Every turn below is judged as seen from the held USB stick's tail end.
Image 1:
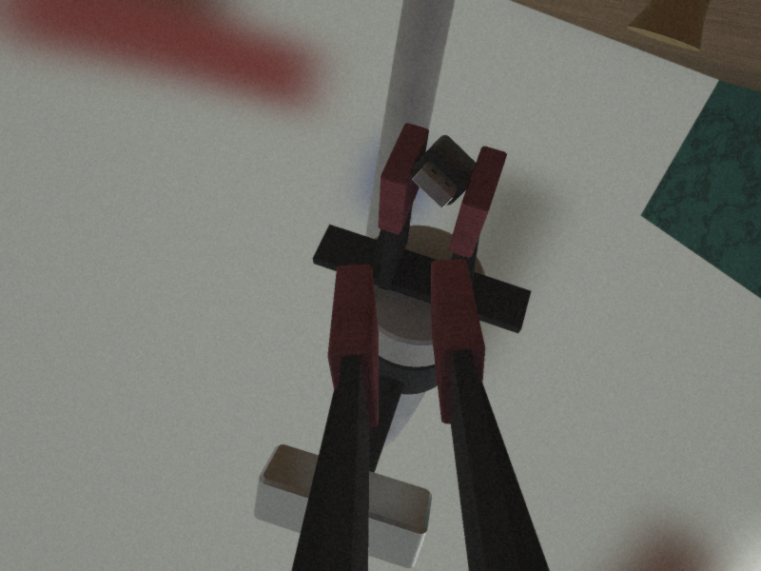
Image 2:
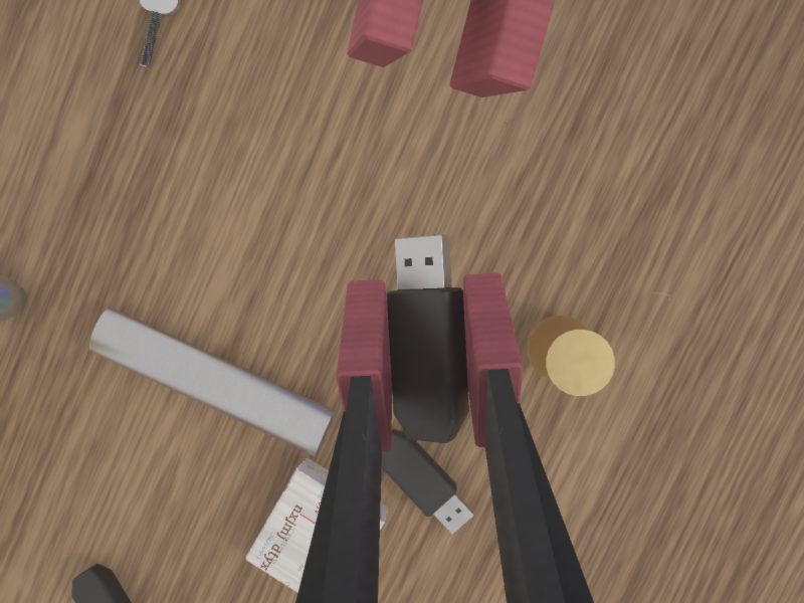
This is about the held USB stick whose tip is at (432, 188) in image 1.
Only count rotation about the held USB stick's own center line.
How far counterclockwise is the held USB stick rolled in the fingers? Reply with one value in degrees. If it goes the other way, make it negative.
27
